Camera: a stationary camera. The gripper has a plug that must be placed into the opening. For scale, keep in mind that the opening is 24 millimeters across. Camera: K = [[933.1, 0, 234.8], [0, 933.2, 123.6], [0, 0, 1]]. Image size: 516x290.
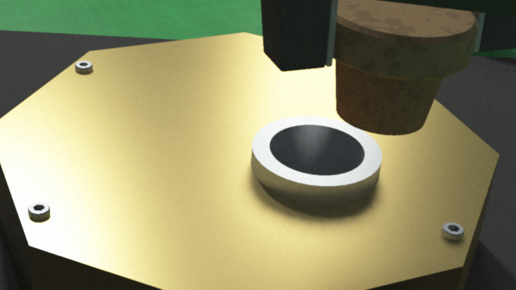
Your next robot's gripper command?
Tilt the plug's rear end 3° to the near side, pivoting on its leading end. Move the plug 13.5 mm left and 15.8 mm to the far side. Then slide it straight in.
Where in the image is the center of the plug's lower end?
(380, 113)
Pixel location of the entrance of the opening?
(317, 149)
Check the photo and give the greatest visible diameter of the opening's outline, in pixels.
96 px
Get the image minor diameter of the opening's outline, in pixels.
50 px
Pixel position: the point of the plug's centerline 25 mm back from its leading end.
(399, 8)
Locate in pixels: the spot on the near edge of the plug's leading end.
(378, 134)
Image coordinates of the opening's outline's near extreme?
(312, 174)
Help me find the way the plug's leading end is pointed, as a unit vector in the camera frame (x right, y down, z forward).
[-0.09, 0.88, 0.47]
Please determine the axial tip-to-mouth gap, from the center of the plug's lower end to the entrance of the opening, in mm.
21.2 mm
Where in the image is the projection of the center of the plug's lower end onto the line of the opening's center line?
(326, 74)
